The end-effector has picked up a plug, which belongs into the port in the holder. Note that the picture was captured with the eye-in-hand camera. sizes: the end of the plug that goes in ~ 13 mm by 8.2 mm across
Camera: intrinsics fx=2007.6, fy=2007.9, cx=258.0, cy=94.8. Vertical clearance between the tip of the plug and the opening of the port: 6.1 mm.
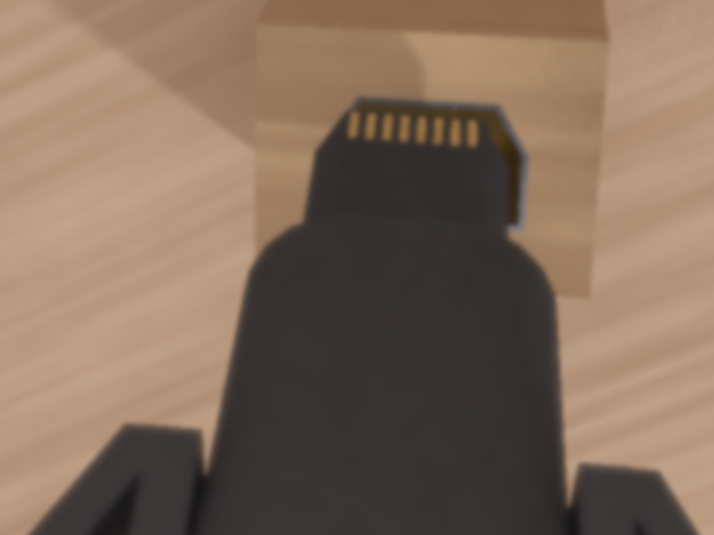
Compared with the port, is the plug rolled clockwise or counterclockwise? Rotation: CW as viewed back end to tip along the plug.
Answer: Clockwise
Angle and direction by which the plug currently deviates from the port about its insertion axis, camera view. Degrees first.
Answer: 2° clockwise
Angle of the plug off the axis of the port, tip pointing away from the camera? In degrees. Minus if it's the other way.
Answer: -6
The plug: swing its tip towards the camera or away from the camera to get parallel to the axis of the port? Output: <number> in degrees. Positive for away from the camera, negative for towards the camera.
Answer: +6
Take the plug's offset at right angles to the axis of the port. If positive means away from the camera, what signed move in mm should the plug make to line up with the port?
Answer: +2.0 mm
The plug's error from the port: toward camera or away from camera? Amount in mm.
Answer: Toward camera, 2.0 mm.
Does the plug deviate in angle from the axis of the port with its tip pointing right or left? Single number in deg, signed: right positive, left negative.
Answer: -2
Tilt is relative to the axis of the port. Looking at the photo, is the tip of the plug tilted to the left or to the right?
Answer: To the left.
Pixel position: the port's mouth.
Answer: (425,163)
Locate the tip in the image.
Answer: (410,167)
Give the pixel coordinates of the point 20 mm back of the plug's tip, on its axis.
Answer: (398,328)
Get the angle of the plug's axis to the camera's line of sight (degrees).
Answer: 28
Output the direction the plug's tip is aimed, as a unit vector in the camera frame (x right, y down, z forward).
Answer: [0.10, -0.44, 0.89]
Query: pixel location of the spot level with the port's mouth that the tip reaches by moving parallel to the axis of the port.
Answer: (414,135)
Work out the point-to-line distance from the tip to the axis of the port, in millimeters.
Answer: 2.3
